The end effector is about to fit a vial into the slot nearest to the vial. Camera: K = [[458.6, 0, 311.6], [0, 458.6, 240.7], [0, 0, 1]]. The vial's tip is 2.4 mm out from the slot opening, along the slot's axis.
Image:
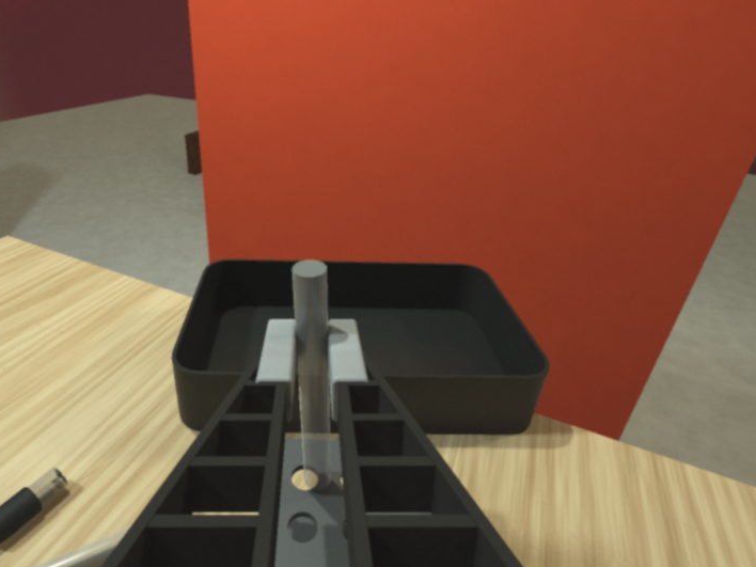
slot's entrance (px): [304, 477]
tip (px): [317, 479]
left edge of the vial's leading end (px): [305, 479]
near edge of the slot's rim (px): [304, 489]
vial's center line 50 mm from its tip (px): [314, 395]
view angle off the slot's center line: 36°
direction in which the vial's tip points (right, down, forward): [0.03, 0.89, 0.45]
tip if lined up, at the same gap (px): [305, 473]
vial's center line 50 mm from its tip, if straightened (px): [322, 396]
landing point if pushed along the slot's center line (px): [317, 482]
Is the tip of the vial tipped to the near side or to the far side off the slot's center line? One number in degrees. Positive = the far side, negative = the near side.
0
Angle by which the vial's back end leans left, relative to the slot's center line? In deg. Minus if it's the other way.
4
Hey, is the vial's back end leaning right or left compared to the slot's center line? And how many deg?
left, 4°
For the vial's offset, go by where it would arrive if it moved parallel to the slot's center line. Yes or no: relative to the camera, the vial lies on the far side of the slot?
No
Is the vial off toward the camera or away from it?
toward
